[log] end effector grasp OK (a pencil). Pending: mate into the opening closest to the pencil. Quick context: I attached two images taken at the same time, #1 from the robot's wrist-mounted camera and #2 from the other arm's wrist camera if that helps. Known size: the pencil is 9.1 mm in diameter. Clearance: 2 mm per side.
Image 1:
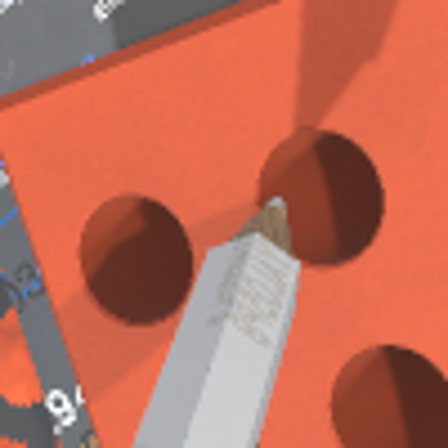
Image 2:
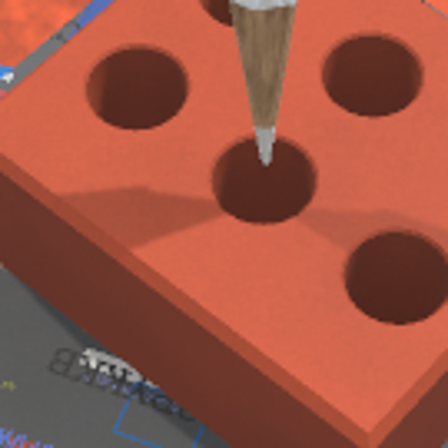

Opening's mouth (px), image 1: (317, 198)
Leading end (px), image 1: (278, 200)
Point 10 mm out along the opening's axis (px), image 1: (271, 214)
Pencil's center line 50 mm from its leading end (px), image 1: (203, 423)
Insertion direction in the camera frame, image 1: [0.54, -0.17, 0.83]
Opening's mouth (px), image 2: (263, 178)
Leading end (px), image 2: (265, 161)
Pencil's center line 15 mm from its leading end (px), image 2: (263, 42)
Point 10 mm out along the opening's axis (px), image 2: (262, 125)
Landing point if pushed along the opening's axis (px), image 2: (265, 189)
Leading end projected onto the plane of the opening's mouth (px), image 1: (302, 192)
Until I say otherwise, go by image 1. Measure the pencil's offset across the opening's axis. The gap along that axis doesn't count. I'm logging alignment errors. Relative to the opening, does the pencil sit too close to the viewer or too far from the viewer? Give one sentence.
It sits too far from the viewer.
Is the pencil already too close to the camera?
No
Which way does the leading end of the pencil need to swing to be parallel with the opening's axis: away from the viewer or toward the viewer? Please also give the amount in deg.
Toward, 15°
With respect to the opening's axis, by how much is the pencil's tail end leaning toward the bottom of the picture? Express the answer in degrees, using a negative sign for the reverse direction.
+16
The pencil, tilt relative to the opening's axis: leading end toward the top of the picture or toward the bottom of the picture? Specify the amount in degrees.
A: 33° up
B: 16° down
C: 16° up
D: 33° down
C
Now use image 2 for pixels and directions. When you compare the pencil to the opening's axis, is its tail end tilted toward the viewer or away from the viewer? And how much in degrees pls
Away, 22°
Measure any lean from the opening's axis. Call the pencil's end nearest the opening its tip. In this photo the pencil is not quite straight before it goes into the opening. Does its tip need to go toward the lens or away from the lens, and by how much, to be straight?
Away from the lens, 22°
